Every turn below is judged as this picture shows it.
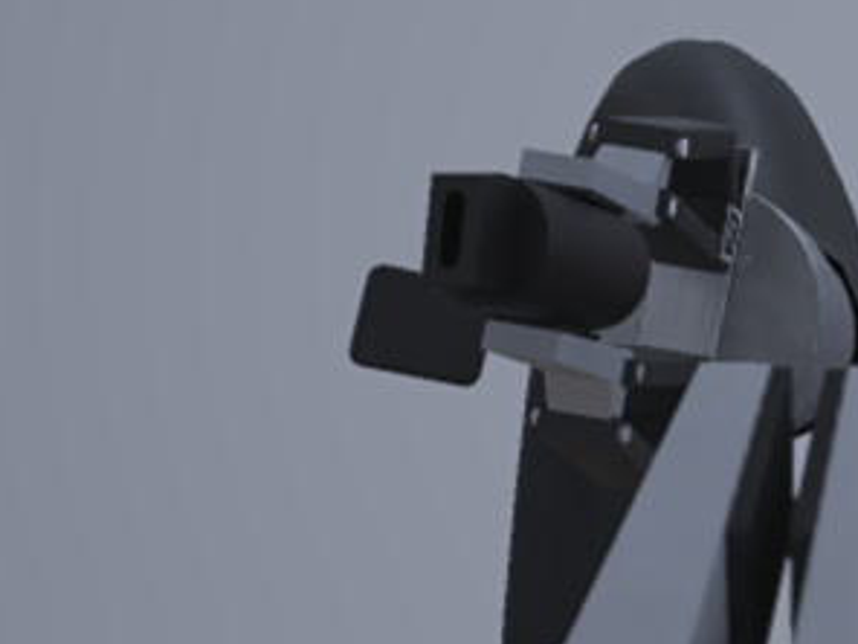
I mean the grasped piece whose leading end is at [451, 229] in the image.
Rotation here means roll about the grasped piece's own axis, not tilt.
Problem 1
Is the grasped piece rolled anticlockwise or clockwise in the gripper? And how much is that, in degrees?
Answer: Anticlockwise, 7 degrees

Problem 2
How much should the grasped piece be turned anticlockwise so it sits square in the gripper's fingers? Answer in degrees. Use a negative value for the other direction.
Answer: -7
